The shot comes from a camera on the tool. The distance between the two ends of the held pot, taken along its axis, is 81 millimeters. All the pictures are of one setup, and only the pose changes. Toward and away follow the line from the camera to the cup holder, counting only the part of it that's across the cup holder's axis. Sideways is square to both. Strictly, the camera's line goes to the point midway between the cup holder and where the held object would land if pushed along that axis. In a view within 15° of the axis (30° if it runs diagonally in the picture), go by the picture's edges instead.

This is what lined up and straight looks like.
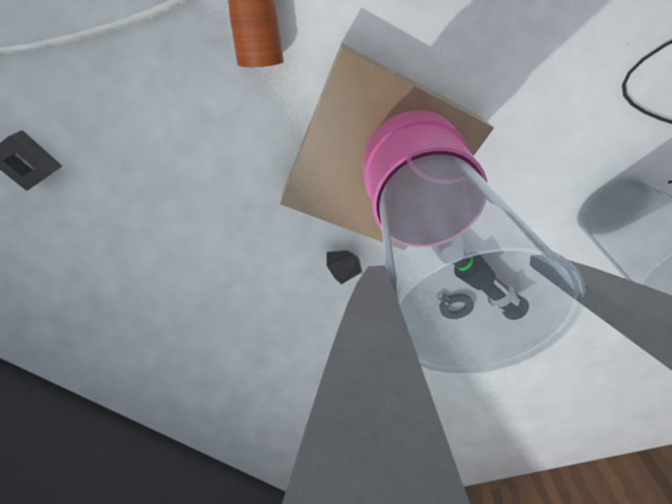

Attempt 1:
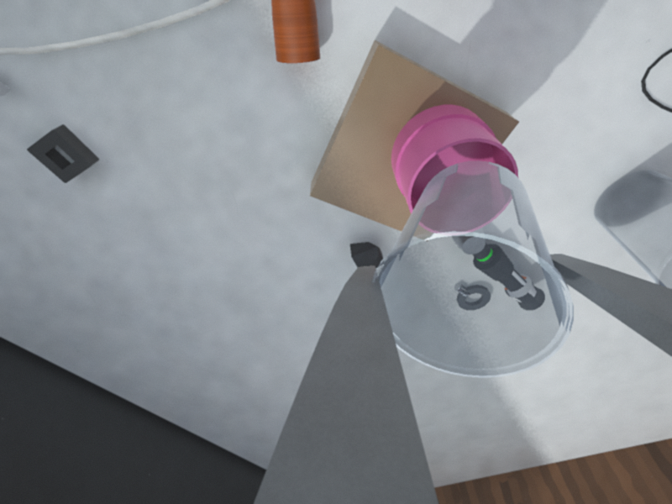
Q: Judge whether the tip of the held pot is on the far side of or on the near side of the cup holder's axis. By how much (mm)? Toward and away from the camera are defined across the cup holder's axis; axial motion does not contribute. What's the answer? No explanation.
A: far side, 2 mm
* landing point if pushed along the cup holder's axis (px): (462, 195)
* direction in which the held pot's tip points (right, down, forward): [0.35, -0.54, 0.77]

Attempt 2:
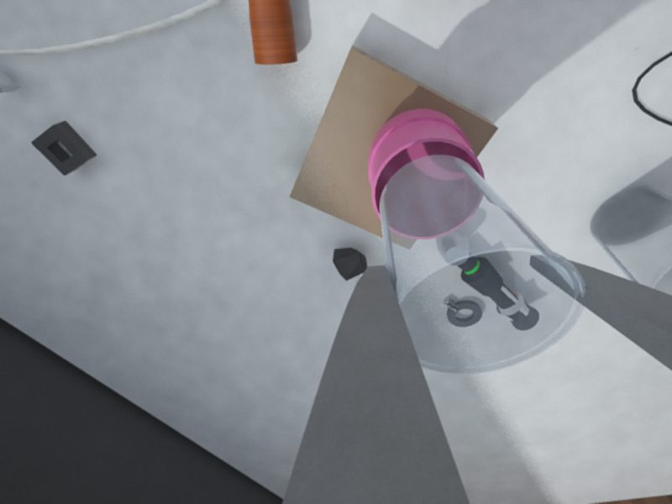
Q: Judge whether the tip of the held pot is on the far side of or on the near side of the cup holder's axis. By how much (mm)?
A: far side, 2 mm
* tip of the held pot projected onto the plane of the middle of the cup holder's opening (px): (427, 196)
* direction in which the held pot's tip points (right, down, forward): [-0.01, -0.62, 0.78]

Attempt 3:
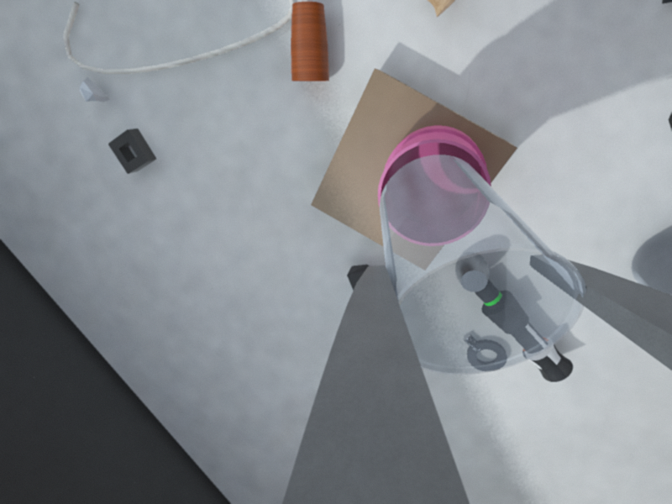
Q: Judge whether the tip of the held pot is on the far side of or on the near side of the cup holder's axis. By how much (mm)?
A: far side, 1 mm
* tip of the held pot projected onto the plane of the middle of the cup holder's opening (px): (430, 198)
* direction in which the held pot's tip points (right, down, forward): [-0.01, -0.62, 0.78]

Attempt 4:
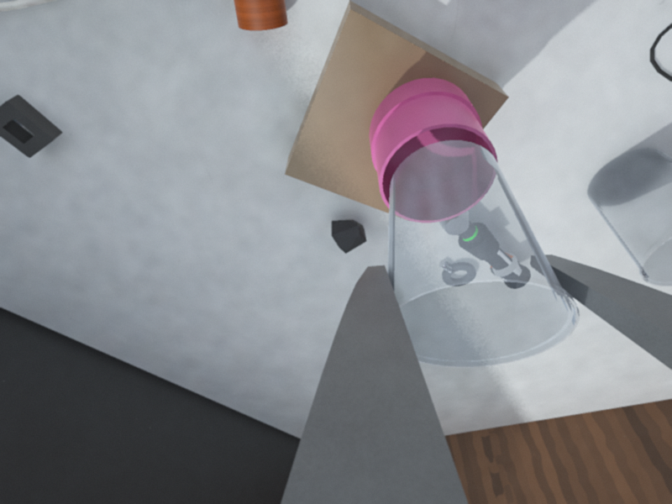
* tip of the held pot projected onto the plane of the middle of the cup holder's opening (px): (440, 179)
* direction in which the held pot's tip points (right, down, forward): [0.07, -0.76, 0.64]

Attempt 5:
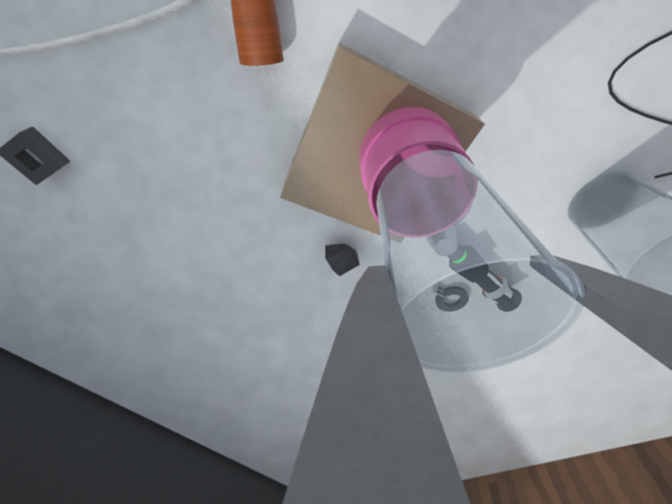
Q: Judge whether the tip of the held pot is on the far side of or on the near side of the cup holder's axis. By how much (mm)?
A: near side, 4 mm
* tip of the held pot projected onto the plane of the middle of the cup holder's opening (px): (422, 187)
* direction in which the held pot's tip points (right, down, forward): [-0.04, -0.67, 0.74]

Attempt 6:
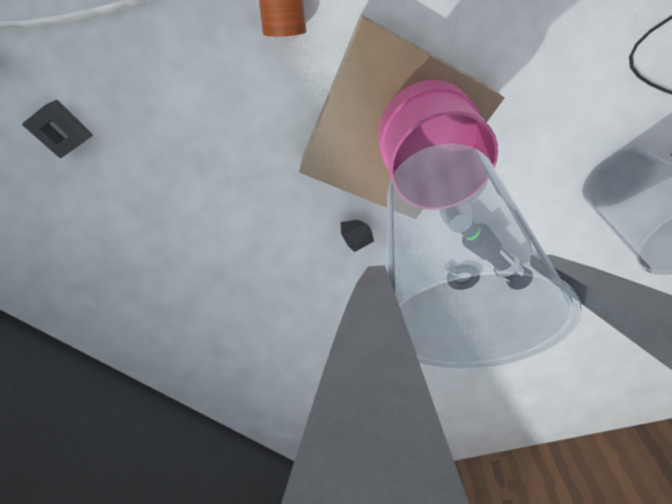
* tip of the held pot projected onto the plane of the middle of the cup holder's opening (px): (429, 167)
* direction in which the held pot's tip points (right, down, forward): [0.05, -0.73, 0.68]

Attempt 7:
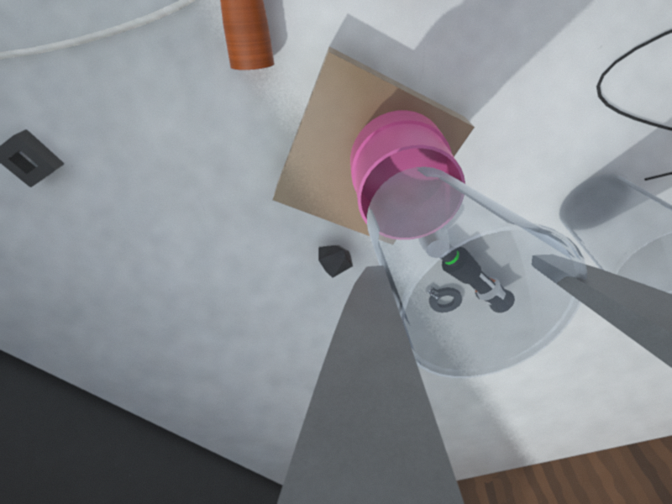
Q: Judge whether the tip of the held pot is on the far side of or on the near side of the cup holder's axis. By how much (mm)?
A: far side, 4 mm
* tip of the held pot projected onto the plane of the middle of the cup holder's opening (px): (410, 203)
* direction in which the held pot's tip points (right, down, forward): [-0.12, -0.50, 0.86]
